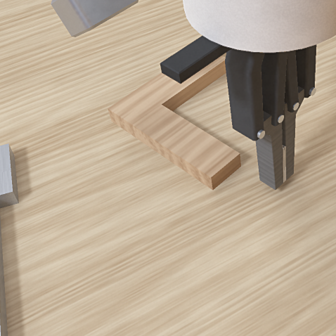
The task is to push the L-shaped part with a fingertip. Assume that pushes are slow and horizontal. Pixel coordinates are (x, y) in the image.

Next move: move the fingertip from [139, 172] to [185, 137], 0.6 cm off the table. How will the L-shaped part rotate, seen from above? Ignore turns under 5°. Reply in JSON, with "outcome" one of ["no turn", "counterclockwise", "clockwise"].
{"outcome": "counterclockwise"}
